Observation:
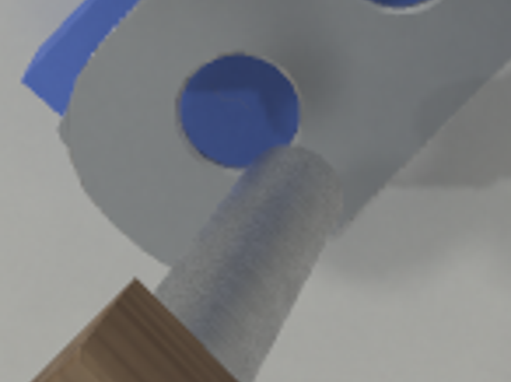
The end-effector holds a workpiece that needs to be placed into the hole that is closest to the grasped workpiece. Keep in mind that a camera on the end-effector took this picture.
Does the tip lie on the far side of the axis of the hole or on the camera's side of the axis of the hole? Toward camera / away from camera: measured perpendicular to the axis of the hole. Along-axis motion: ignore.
far side
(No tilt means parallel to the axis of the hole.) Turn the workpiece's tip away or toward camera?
toward
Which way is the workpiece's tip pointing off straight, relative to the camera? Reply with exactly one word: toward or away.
away
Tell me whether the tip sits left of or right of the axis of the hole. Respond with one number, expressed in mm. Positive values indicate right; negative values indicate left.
6
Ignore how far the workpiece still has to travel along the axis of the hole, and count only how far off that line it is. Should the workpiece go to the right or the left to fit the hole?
It should go to the left.
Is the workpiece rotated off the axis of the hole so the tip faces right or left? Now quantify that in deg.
right, 10.9 deg
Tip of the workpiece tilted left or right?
Right
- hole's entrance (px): [239, 114]
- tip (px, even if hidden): [292, 193]
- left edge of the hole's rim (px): [179, 110]
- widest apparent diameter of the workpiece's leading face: 90 px
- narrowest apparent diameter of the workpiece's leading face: 83 px
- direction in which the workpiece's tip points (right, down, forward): [0.29, -0.11, 0.95]
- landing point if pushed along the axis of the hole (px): [293, 135]
